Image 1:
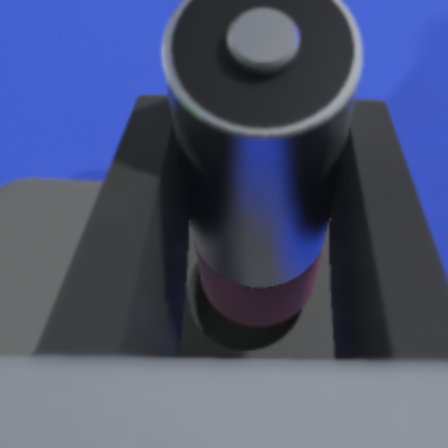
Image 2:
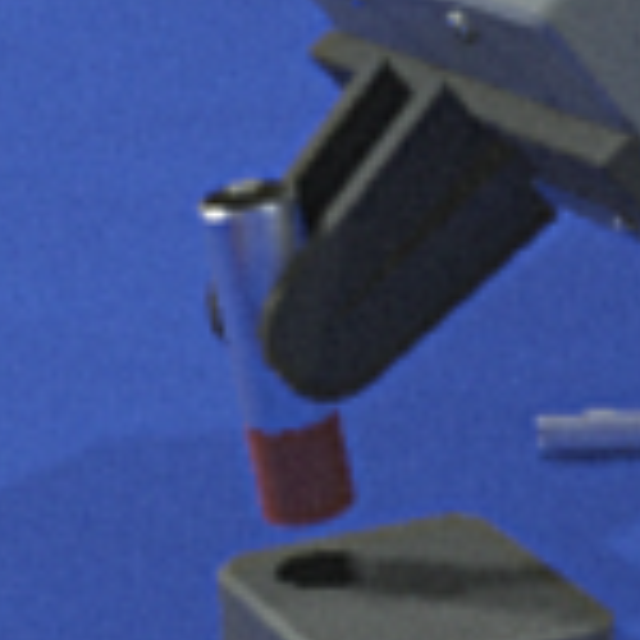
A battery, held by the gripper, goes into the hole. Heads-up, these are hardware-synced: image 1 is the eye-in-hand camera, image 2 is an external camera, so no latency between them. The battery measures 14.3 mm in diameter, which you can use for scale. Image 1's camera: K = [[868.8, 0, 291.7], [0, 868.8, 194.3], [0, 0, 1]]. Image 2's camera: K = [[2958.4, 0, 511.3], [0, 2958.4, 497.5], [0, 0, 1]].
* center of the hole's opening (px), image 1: [246, 291]
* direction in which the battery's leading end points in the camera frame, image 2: [0.15, 0.90, 0.41]
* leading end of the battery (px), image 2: [310, 508]
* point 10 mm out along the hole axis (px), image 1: [244, 279]
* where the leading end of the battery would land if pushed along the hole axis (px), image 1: [259, 282]
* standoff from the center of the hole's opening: 10 mm
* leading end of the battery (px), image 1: [258, 270]

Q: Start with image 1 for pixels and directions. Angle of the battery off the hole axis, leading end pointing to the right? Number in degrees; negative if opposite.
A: -1

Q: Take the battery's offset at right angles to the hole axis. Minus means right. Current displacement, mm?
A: -2 mm
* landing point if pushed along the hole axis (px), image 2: [312, 567]

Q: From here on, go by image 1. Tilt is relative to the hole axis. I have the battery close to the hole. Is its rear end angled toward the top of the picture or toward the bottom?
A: Top
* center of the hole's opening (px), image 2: [325, 569]
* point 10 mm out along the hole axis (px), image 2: [322, 508]

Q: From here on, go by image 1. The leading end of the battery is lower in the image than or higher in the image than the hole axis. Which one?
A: higher

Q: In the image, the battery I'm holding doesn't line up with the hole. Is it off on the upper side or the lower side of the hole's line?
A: upper
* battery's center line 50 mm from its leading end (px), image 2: [246, 194]

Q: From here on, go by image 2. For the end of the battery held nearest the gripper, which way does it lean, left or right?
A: left

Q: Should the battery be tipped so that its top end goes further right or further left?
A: right
